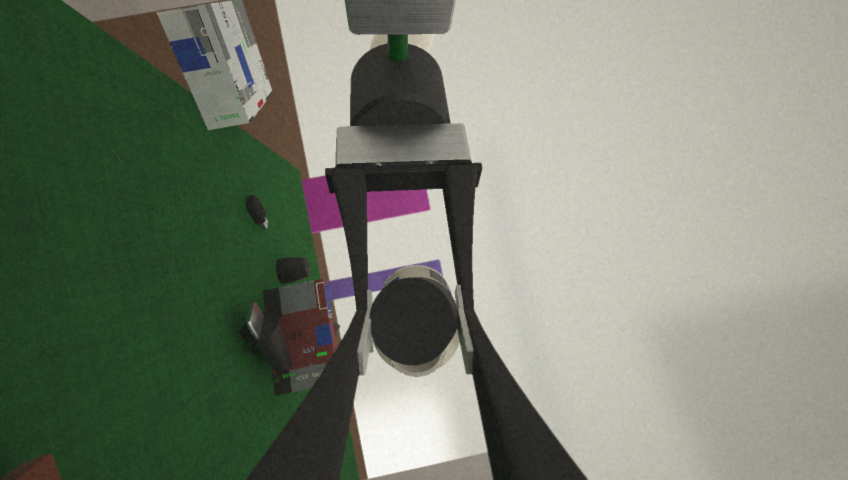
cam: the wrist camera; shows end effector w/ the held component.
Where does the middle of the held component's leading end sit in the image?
(419, 316)

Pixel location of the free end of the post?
(416, 350)

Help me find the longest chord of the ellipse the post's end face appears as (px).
58

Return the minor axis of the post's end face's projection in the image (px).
53

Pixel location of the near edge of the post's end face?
(416, 322)

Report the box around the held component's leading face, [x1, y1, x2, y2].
[381, 277, 458, 356]

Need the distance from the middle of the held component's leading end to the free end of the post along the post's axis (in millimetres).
17

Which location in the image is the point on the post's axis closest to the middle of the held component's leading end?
(417, 368)

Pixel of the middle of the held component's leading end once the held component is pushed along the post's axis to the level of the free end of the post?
(418, 302)

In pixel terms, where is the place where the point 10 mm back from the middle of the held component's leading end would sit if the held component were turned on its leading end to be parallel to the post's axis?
(419, 325)

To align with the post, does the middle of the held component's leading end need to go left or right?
left

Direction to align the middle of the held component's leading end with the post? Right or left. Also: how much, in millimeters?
1 mm left

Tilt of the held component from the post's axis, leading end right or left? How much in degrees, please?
12° right

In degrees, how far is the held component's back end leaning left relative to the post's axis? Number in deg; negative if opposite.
+12

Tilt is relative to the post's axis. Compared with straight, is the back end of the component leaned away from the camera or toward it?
Toward the camera

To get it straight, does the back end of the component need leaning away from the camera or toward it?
Away from the camera

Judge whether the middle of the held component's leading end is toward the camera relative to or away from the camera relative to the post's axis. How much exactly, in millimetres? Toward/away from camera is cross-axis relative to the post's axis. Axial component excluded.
24 mm toward

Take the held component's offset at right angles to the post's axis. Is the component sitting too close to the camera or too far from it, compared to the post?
Too close

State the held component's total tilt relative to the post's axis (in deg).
20
